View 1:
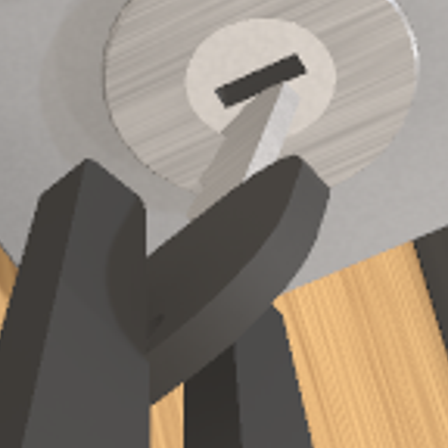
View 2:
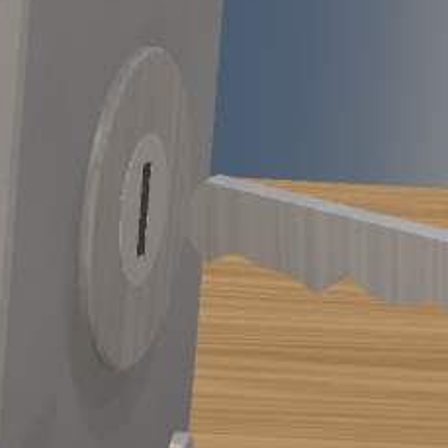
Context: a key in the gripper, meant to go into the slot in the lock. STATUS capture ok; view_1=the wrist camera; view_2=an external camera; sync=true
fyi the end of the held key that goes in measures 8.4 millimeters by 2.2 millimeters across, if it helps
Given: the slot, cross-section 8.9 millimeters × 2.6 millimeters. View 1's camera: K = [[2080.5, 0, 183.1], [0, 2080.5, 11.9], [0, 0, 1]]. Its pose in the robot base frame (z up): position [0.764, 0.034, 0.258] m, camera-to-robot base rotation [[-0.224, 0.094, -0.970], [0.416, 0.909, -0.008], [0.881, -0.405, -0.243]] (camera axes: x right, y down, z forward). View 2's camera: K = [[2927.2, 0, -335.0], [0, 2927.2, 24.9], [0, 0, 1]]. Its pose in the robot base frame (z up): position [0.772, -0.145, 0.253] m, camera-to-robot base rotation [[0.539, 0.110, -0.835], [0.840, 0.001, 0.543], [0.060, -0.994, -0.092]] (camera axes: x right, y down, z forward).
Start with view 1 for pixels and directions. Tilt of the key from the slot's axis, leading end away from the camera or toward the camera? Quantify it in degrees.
Away, 16°
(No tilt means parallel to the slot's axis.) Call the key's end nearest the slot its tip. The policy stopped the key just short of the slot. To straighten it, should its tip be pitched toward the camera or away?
Its tip should be pitched toward the camera.
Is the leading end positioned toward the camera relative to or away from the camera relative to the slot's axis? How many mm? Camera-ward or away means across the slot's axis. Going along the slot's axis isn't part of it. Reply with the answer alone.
Toward, 0.1 mm
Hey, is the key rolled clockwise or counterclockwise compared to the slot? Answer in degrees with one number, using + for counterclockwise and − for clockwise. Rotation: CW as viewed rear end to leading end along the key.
16
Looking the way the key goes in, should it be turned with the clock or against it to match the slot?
With it
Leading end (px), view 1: (264, 105)
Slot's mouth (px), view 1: (260, 80)
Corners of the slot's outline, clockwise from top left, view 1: (213, 89), (295, 52), (308, 72), (225, 108)
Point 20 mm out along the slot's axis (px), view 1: (272, 211)
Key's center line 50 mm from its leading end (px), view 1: (159, 346)
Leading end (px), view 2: (186, 213)
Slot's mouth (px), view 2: (143, 209)
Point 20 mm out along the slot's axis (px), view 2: (357, 236)
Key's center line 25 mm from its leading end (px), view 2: (422, 274)
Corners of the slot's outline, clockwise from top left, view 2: (143, 163), (151, 161), (144, 254), (135, 257)
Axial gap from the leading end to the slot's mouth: 4.1 mm
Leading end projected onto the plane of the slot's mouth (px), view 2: (143, 207)
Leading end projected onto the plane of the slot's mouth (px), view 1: (261, 80)
